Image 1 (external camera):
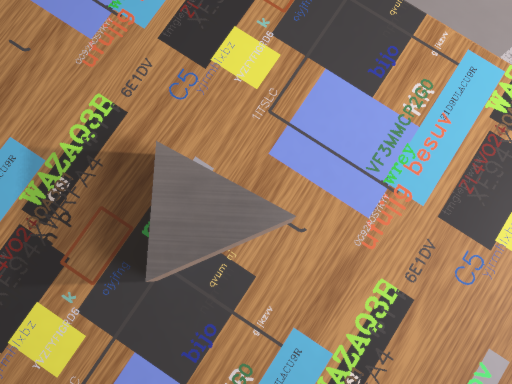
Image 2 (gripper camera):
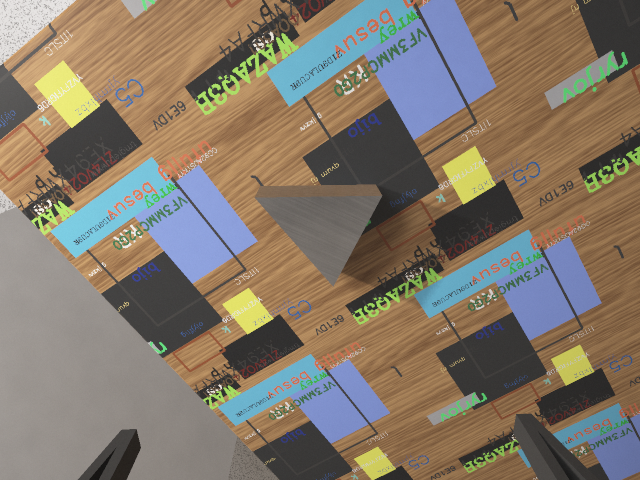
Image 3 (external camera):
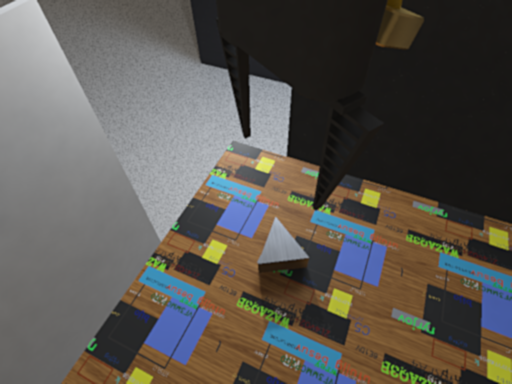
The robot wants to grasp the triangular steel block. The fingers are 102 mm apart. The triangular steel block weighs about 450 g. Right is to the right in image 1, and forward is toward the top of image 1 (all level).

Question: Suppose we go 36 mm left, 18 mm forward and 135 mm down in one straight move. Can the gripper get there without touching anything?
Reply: Yes.
